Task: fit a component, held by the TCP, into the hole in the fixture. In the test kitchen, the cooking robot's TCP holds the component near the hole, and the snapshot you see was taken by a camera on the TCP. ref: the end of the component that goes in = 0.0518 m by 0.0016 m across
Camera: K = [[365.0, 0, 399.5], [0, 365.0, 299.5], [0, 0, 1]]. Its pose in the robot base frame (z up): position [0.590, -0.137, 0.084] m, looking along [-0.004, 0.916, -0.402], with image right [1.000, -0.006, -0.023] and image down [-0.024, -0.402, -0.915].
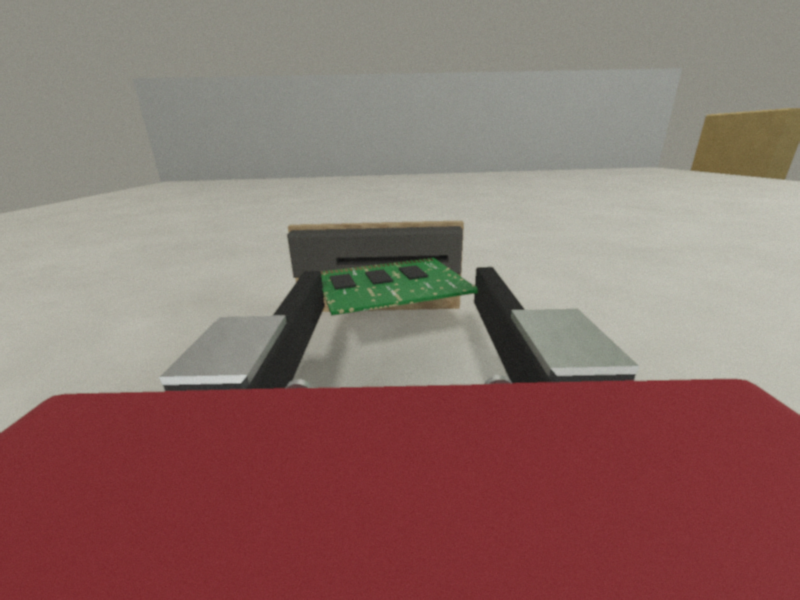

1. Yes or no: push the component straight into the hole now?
No. Tilt the component's rear end 17.4 degrees to the left and 3.2 degrees further from the camera, pivoting on its leading end. Move the component 6.4 mm to the right and 2.5 mm further from the camera. Then slide it straight in.

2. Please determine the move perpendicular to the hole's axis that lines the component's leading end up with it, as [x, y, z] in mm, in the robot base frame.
[6.0, 0.0, -3.3]

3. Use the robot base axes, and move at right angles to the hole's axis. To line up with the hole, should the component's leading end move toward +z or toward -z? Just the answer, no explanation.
-z

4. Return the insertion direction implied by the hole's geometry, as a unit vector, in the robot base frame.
[0.00, 1.00, 0.00]

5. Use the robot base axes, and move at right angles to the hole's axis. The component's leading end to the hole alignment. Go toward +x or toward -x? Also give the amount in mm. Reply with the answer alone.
6.0 mm +x
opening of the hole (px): (392, 260)
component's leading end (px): (377, 266)
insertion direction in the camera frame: [-0.01, -0.40, 0.92]
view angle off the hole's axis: 17.5 degrees
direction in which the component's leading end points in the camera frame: [-0.31, -0.36, 0.88]
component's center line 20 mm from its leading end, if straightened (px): (374, 283)
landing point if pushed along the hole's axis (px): (379, 253)
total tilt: 17.7 degrees
